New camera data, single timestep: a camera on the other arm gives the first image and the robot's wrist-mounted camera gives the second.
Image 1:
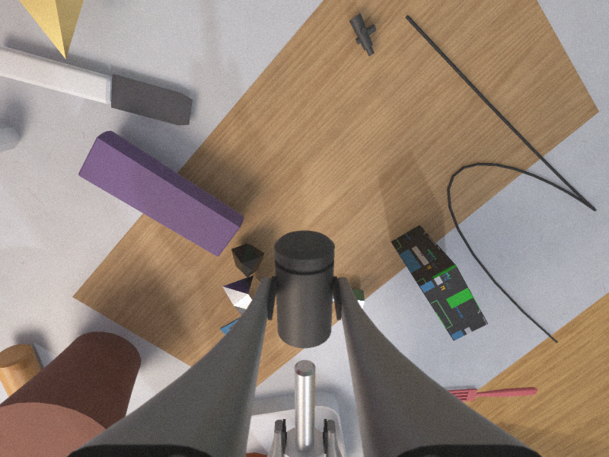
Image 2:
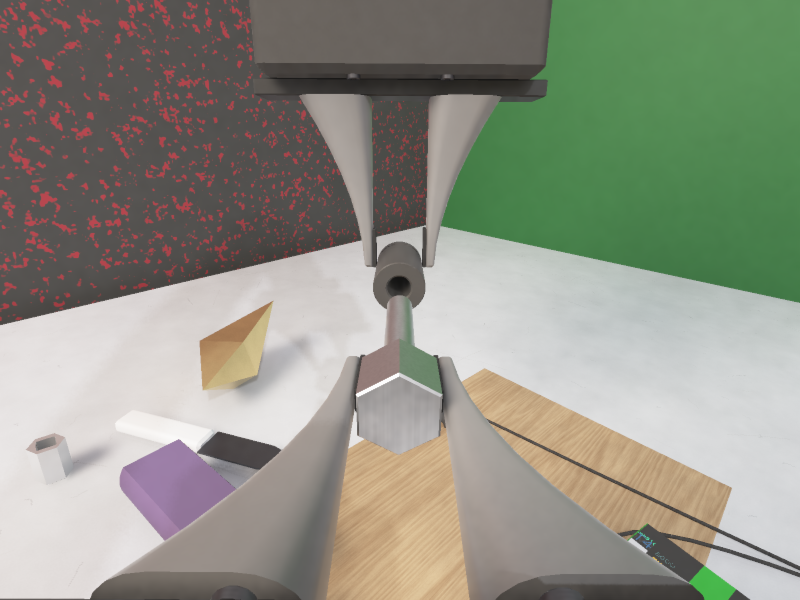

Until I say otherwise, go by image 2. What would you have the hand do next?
It's lined up and straight, so slide it straight in.

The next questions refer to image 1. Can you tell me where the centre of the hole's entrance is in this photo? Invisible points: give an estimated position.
(304,329)

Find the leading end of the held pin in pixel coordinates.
(304,365)

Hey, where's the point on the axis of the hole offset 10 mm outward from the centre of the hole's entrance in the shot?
(304,348)

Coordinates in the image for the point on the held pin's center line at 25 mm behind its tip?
(304,407)

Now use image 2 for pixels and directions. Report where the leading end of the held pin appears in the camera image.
(399,305)

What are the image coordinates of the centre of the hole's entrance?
(399,288)

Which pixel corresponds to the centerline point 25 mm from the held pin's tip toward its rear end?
(399,335)

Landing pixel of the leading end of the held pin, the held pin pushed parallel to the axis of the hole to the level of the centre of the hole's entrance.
(399,288)

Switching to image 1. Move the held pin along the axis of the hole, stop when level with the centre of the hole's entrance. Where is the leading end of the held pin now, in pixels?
(304,329)
